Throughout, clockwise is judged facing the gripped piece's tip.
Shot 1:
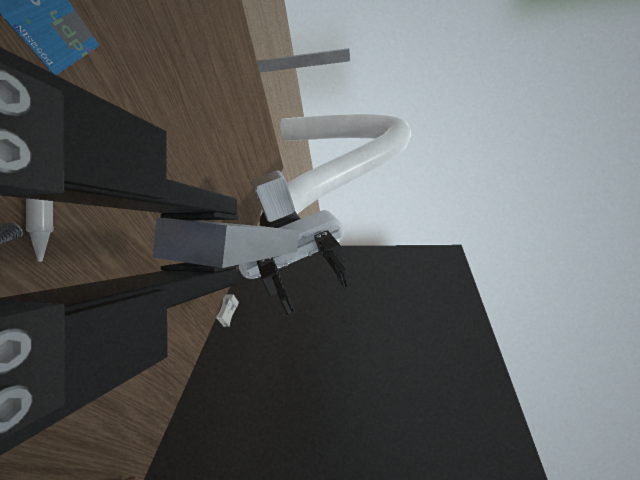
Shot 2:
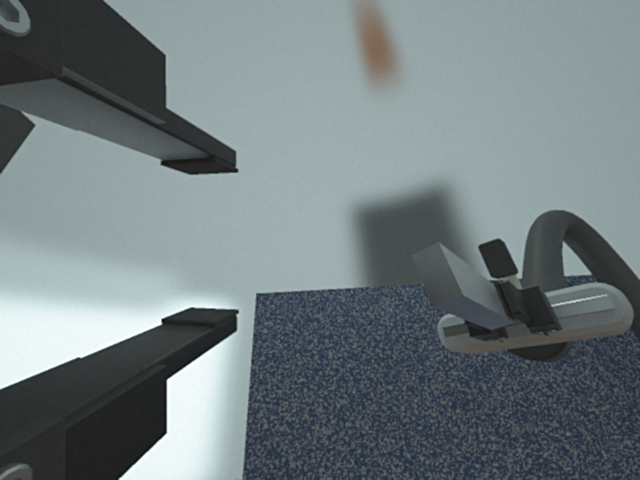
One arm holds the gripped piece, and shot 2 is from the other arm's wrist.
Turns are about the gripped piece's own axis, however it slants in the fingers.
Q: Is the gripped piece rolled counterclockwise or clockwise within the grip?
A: Counterclockwise
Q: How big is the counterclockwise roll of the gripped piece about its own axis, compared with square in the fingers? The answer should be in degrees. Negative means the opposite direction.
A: 7
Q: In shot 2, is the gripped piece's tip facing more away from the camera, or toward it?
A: Toward
